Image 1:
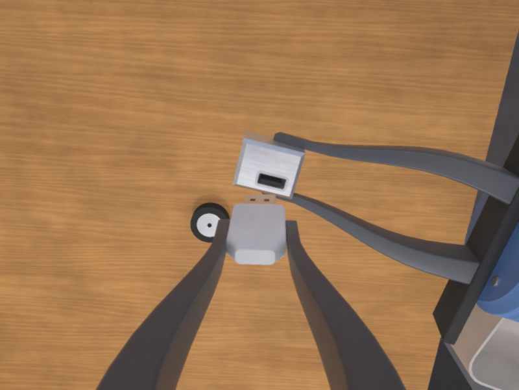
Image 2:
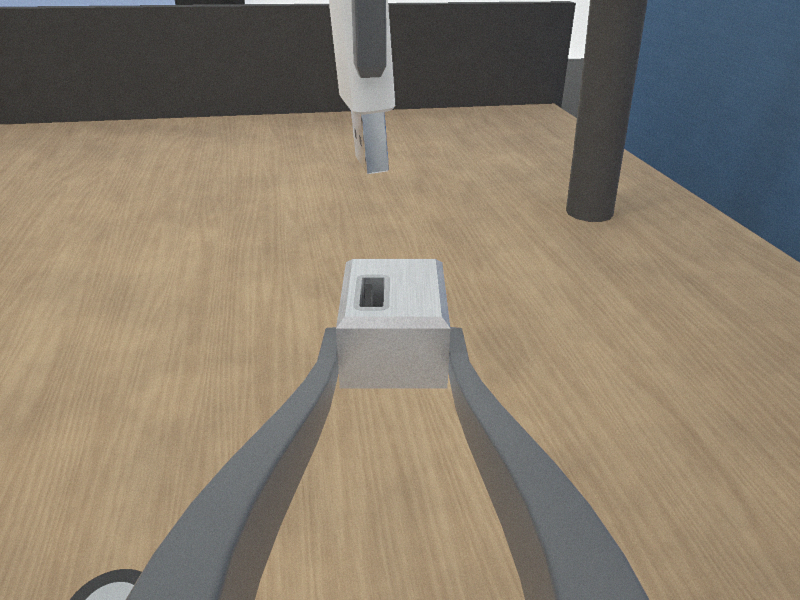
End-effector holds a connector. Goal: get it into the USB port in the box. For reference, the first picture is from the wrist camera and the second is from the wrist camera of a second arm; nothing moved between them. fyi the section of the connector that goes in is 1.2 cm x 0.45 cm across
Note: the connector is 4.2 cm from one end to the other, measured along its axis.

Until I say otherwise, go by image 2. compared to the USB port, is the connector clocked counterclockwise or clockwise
counterclockwise
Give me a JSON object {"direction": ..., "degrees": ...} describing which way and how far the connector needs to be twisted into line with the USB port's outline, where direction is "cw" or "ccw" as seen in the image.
{"direction": "cw", "degrees": 14}
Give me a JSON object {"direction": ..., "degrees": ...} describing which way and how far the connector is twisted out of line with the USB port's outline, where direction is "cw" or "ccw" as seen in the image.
{"direction": "ccw", "degrees": 14}
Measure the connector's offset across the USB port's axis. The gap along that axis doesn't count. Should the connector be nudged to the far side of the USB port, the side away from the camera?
No
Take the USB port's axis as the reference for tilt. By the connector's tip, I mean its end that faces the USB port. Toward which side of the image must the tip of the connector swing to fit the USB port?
Left
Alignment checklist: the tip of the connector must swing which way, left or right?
left
